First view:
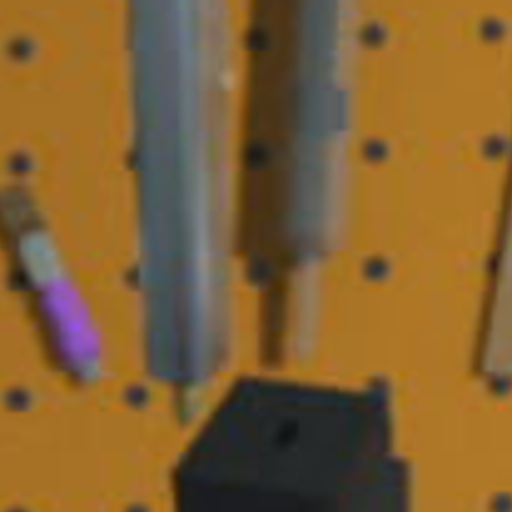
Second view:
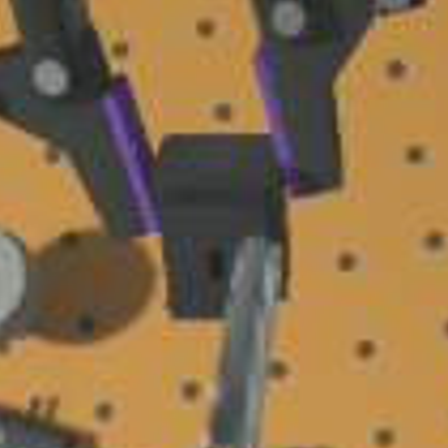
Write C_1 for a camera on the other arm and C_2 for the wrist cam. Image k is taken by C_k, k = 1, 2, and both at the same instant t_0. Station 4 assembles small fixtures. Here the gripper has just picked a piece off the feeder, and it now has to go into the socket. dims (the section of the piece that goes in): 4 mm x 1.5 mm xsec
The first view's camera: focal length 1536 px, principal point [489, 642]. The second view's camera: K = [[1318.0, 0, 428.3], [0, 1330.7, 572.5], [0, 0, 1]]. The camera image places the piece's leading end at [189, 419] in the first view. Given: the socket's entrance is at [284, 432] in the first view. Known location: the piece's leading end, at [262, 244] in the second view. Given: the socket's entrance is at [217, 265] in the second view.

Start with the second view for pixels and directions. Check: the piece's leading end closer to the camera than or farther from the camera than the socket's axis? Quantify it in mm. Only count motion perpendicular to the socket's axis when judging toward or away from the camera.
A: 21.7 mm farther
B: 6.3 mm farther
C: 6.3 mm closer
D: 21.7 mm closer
C

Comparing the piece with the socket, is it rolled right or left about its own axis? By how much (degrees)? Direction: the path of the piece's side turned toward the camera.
Hard to tell from this view: somewhere between 25 degrees left and 14 degrees right. A closer look or another angle would help.

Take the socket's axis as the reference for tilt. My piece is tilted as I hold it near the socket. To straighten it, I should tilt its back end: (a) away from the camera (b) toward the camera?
b

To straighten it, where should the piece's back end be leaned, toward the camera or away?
It should be leaned toward the camera.

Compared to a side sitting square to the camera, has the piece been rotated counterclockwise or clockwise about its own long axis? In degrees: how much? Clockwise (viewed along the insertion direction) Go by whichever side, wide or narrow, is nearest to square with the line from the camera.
Unclear from this view: somewhere between 4 degrees clockwise and 37 degrees counterclockwise. A closer look or another angle would help.

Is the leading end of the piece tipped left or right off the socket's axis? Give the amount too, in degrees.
1 degree right

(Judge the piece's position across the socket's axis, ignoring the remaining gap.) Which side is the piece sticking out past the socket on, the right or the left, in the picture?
right

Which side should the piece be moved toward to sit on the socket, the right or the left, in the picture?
left
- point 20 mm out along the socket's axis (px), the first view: [270, 228]
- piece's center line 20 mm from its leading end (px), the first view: [182, 200]
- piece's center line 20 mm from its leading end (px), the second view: [249, 328]
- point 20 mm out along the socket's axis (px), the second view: [204, 336]
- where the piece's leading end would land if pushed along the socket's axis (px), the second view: [263, 234]
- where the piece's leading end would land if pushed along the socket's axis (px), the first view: [193, 448]
